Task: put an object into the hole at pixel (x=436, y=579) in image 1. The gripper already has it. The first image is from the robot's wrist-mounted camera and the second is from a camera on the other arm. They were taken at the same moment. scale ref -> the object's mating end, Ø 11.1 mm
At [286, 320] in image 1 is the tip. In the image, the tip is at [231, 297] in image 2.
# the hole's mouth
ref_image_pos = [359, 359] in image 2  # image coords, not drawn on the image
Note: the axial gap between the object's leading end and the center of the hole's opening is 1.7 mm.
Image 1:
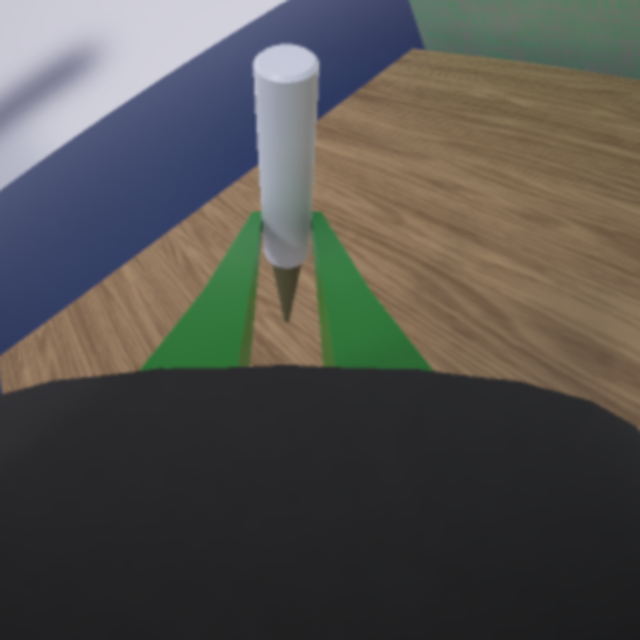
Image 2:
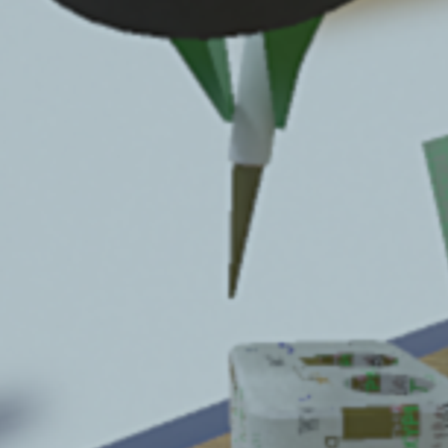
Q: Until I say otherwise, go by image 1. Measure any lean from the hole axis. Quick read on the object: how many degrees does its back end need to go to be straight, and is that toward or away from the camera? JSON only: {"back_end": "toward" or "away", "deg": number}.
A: {"back_end": "away", "deg": 14}

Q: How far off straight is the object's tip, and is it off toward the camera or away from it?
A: 14°, away from the camera

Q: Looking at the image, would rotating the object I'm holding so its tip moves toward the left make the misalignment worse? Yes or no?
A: Yes

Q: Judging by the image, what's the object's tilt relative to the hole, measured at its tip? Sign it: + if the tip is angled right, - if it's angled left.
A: -8°

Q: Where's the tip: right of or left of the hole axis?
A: left

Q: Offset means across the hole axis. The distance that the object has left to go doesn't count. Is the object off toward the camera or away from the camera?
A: away from the camera

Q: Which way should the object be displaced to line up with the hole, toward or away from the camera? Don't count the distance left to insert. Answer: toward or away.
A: toward

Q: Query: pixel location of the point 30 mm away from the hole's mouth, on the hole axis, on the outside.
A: [447, 556]

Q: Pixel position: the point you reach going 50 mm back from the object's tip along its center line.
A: [286, 249]

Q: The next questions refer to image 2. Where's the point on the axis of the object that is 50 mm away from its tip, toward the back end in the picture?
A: [249, 160]

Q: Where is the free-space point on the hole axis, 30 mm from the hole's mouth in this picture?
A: [361, 215]

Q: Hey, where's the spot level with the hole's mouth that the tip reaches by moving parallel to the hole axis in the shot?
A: [231, 302]

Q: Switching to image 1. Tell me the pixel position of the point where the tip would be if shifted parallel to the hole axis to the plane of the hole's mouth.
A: [287, 322]

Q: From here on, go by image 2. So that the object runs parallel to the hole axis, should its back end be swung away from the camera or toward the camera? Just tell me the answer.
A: away
